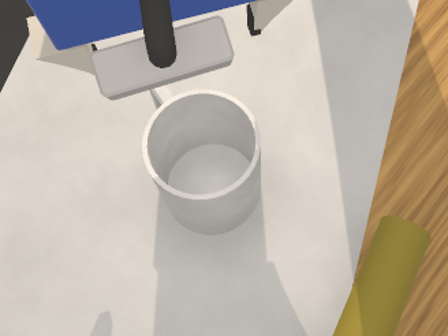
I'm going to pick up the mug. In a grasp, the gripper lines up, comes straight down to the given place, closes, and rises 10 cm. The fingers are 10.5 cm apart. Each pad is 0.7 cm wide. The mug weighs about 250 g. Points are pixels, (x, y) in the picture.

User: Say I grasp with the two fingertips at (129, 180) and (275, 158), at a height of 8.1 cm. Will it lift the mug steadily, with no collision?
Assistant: Yes
